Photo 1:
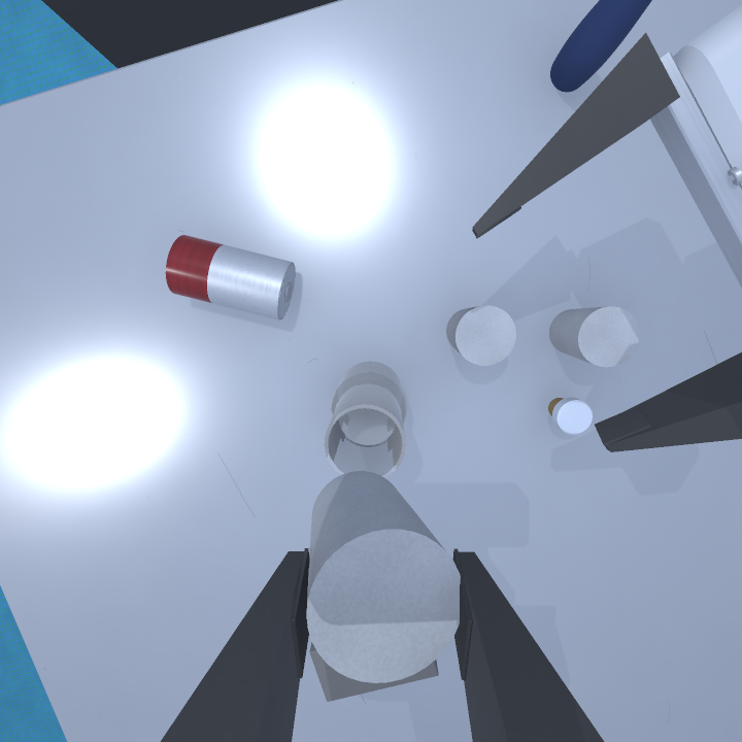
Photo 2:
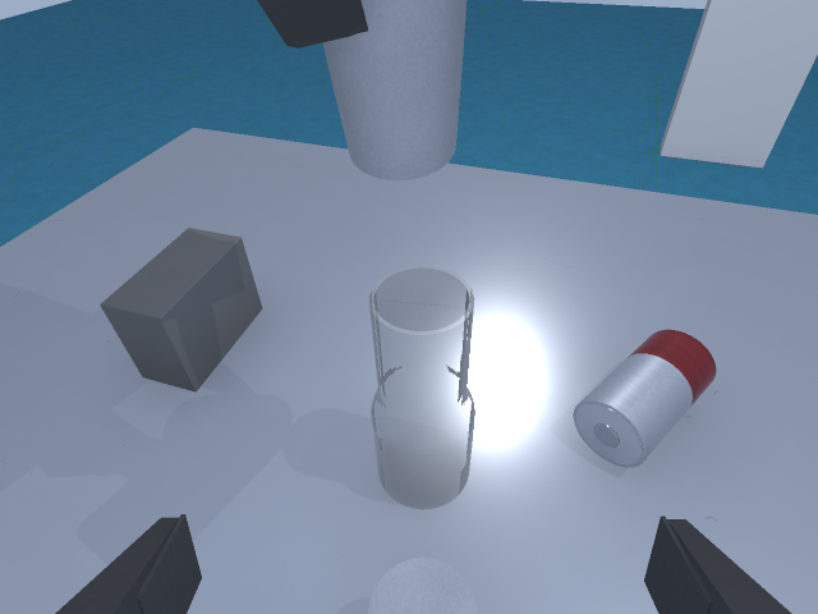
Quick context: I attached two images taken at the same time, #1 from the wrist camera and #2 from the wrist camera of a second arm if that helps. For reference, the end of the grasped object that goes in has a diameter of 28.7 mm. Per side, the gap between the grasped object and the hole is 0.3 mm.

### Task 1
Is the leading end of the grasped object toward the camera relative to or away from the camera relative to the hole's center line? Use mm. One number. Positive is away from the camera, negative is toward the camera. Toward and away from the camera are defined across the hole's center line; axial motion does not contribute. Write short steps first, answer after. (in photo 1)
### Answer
Photo 1: leading end at x=358, y=516, hole at x=365, y=444
Photo 2: leading end at x=402, y=145, hole at x=421, y=297
Let g be the gap along the axis, d the offset away from photo 1's camera, and s the offset to the right in photo 1
s ≈ 0.2 mm
In photo 1 it looks 20.4 mm out along the axis: 0.32 g + 0.95 d = 20.4
In photo 2 it looks 37.8 mm out along the axis: 0.75 g + 0.42 d - 0.51 s = 37.8
Solving: g = 47.5 mm, d = 5.5 mm
=> 5.5

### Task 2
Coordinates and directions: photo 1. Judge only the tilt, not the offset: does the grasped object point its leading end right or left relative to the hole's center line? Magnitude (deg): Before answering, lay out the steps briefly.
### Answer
Leading end at x=358, y=516
30 mm back along its center line: x=376, y=571
If it were straight, that would be at x=351, y=583
The difference has a component of 23.3 px right
At about 4.58 px/mm, that's 23.3 / 4.58 = 5.1 mm
Its tail end leans asin(5.1 / 30) = 10° that way, so its leading end points left
=> left, 10°

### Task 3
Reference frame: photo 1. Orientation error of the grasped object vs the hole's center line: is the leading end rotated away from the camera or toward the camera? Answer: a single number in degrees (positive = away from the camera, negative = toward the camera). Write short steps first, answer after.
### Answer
Leading end at x=358, y=516
30 mm back along its center line: x=376, y=571
If it were straight, that would be at x=351, y=583
The difference has a component of 12.4 px toward the camera
At about 4.18 px/mm, that's 12.4 / 4.18 = 3.0 mm
Its tail end leans asin(3.0 / 30) = 6° that way, so its leading end points away from the camera
=> 6
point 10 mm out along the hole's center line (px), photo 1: x=364, y=453
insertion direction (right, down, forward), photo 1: [0.02, -0.16, 0.99]
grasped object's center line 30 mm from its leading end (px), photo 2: x=392, y=18
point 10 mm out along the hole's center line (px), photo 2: x=421, y=271
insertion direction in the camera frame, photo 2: [0.03, 0.74, 0.67]
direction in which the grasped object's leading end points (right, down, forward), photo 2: [0.06, 0.59, 0.80]
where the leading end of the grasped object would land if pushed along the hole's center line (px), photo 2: x=407, y=290
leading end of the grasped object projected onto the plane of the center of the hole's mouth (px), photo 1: x=364, y=457
